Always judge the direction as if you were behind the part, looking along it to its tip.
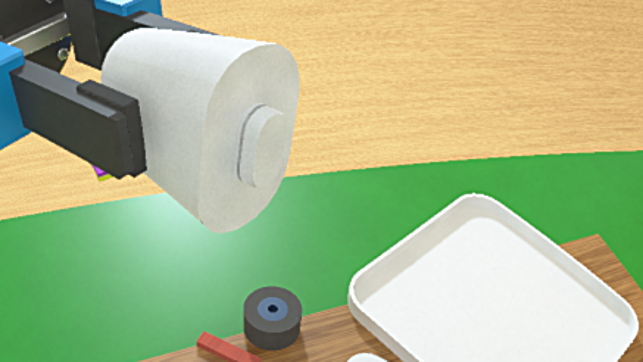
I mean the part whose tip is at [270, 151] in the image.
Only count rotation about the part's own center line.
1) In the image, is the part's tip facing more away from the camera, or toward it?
toward
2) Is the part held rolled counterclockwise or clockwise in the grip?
counterclockwise
